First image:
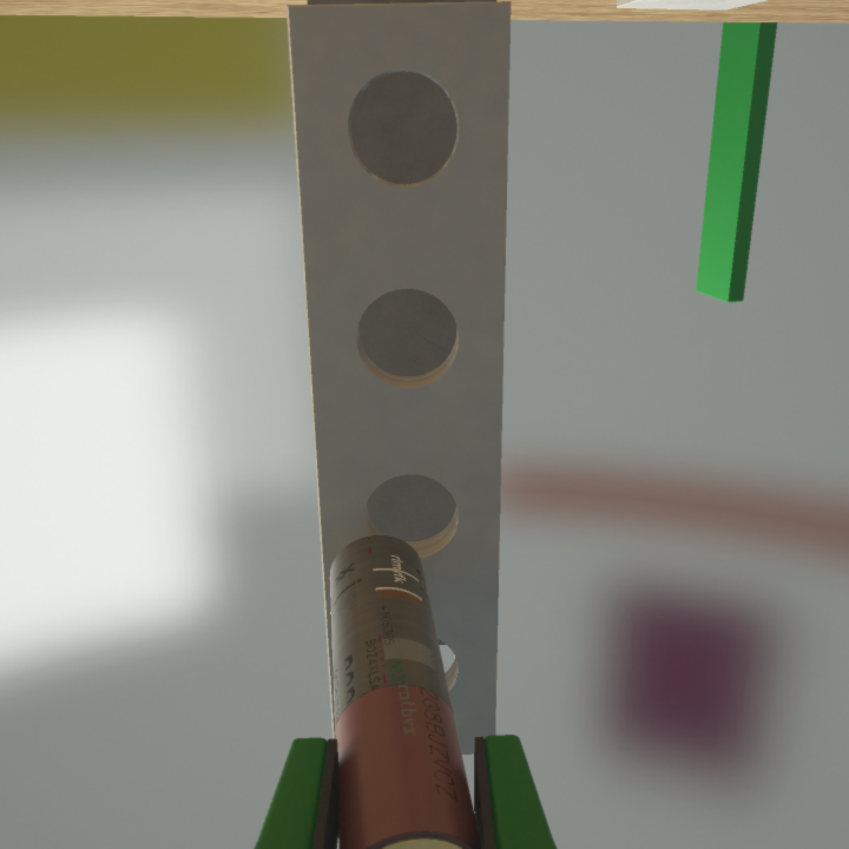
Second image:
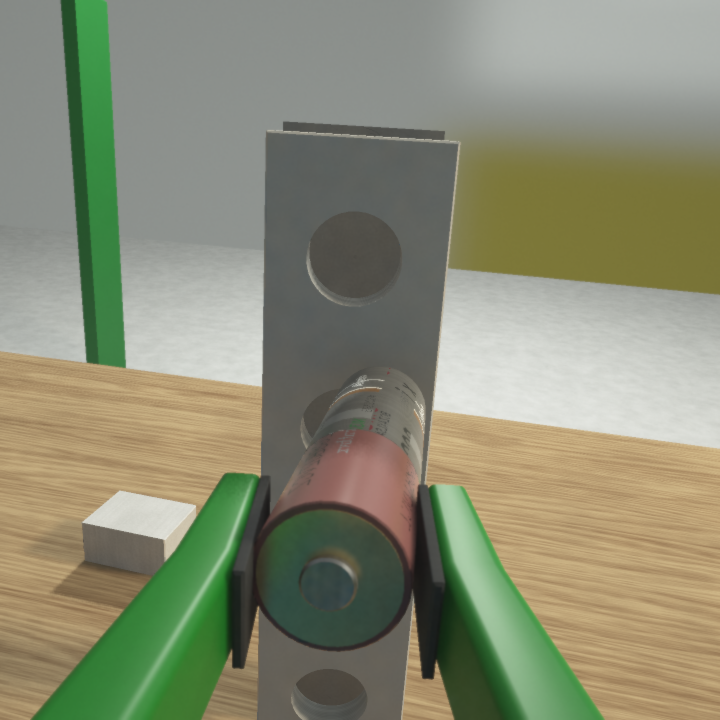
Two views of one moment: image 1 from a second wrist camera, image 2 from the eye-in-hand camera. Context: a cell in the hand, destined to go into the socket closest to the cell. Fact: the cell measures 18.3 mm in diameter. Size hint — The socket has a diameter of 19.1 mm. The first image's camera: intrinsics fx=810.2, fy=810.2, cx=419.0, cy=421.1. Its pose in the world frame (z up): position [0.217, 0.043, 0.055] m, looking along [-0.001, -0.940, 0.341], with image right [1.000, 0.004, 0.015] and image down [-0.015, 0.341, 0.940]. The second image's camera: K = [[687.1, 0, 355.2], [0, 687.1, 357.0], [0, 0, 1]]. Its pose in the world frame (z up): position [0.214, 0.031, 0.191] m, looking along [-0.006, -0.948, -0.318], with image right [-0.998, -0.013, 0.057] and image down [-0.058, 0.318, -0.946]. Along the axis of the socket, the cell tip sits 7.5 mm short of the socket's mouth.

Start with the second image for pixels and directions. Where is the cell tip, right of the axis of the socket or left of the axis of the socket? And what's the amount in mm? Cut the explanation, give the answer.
Right, 7.3 mm

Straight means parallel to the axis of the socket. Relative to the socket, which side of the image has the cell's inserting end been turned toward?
Right

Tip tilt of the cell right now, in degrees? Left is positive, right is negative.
-6°

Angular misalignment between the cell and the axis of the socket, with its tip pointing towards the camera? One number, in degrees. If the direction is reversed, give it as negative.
-6

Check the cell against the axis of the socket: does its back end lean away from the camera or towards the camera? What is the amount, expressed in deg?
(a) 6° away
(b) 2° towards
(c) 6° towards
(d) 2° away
c

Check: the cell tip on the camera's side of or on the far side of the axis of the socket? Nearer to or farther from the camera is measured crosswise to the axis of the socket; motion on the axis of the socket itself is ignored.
Camera's side

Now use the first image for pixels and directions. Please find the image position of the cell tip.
(376, 573)

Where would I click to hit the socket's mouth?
(411, 517)

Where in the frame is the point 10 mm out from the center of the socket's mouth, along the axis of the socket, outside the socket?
(410, 541)

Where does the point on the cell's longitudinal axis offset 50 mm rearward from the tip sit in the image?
(402, 784)

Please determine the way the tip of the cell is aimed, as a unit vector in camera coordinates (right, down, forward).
[-0.12, -0.43, 0.90]

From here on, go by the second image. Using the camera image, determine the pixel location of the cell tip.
(380, 409)

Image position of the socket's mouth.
(344, 429)

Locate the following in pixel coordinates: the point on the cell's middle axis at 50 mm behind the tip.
(347, 519)

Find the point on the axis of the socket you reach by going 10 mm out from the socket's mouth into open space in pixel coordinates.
(343, 450)

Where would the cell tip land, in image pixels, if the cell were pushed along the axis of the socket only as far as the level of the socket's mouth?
(379, 396)

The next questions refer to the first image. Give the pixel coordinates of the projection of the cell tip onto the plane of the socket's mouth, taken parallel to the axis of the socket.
(378, 554)

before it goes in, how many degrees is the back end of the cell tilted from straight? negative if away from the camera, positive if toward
-5°

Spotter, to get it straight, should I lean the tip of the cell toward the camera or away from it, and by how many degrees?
Away from the camera, 5°
